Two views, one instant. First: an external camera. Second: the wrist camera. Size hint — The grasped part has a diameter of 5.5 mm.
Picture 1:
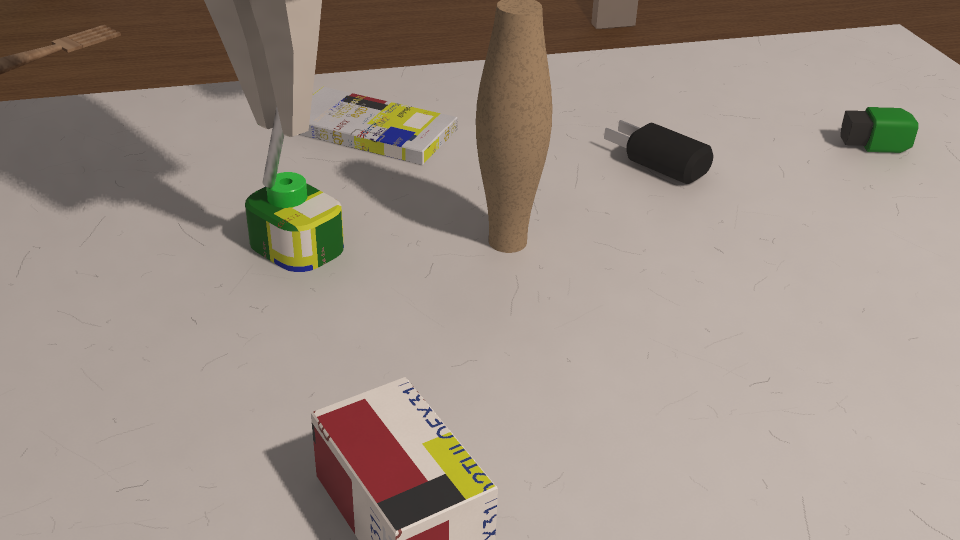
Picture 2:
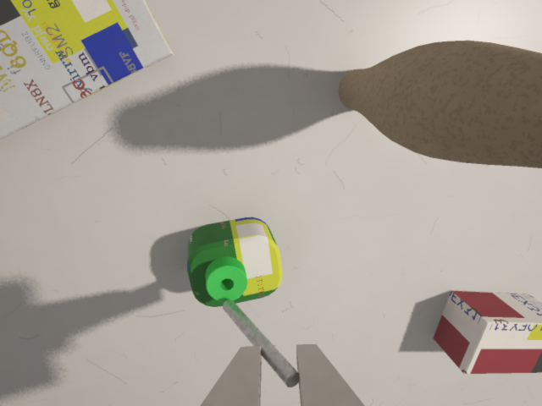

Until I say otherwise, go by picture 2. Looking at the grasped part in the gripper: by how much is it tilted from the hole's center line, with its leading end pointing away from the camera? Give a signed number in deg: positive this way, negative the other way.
0

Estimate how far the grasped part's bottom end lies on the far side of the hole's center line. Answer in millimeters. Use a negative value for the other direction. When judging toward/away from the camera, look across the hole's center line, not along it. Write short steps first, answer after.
Picture 2: leading end at (227, 304), hole at (227, 284)
Picture 1: leading end at (268, 183), hole at (285, 181)
Let g be the gap along the axis, d the offset away from picture 2's camera, and s the offset to the right in picture 2
s ≈ -0.8 mm
In picture 2 it looks 8.6 mm out along the axis: 0.53 g + 0.85 d = 8.6
In picture 1 it looks -0.3 mm out along the axis: 0.86 g - 0.28 d - 0.42 s = -0.3
Solving: g = 2.1 mm, d = 8.8 mm
=> 8.8

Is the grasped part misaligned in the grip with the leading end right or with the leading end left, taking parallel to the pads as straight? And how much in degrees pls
31° left

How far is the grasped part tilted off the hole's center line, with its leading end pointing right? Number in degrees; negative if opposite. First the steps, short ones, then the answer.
Leading end at (227, 304)
50 mm back along its center line: (292, 379)
If it were straight, that would be at (239, 399)
The difference has a component of 55.6 px right
At about 3.17 px/mm, that's 55.6 / 3.17 = 17.5 mm
Its tail end leans asin(17.5 / 50) = 20° that way, so its leading end points left
=> -20

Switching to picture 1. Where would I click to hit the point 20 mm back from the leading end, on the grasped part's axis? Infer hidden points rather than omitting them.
(274, 152)

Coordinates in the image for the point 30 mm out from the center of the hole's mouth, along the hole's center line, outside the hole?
(280, 122)

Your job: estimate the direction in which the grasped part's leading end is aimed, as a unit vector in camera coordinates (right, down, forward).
[-0.28, 0.61, 0.74]

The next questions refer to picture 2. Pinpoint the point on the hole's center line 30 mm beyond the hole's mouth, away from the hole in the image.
(233, 329)

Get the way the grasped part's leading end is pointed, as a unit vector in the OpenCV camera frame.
[-0.53, -0.29, 0.80]

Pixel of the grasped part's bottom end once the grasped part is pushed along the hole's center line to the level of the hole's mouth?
(227, 301)

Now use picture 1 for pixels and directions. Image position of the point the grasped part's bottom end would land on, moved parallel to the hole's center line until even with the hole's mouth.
(268, 187)

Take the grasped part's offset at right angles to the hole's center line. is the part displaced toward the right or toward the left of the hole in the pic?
toward the left

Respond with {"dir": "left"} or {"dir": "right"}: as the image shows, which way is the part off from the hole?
{"dir": "left"}
